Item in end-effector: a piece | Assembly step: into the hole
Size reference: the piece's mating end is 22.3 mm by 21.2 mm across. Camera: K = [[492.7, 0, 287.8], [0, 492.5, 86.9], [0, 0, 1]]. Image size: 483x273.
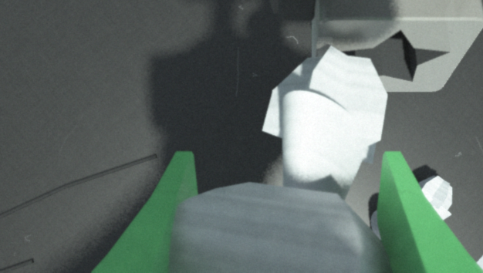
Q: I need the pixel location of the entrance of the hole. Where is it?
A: x=388, y=60

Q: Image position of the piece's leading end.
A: x=340, y=63

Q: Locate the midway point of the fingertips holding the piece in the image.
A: x=288, y=184

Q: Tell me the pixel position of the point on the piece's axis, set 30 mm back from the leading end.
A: x=309, y=214

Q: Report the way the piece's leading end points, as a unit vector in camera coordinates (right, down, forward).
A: [0.22, -0.89, 0.41]

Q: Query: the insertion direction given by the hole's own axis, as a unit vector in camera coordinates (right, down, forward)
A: [0.00, -0.91, 0.42]

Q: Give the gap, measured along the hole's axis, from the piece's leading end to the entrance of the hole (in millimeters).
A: 2 mm

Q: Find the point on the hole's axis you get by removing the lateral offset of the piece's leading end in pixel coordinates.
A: x=389, y=71

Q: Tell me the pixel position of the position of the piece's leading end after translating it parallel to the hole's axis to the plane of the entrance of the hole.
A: x=340, y=52

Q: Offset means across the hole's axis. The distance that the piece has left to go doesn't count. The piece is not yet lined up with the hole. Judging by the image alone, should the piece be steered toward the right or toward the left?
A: Toward the right

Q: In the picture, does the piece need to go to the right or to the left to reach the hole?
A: It needs to go to the right.

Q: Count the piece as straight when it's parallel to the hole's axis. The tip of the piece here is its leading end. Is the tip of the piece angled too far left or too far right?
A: Too far right

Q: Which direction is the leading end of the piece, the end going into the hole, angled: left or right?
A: right

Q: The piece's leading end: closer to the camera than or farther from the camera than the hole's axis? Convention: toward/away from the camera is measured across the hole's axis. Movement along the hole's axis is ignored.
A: closer

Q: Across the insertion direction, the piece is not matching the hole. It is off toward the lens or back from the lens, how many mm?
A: Toward the lens, 5 mm.

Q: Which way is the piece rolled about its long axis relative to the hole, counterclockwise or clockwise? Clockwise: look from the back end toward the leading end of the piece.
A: counterclockwise
